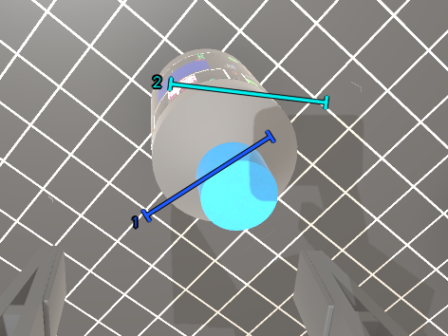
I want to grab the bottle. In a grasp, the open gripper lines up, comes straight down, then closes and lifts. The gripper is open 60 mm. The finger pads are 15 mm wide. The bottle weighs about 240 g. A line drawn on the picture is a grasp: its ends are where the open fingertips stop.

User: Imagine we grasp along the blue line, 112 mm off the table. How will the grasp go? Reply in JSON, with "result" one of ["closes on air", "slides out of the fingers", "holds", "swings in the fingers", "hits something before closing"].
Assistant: {"result": "holds"}
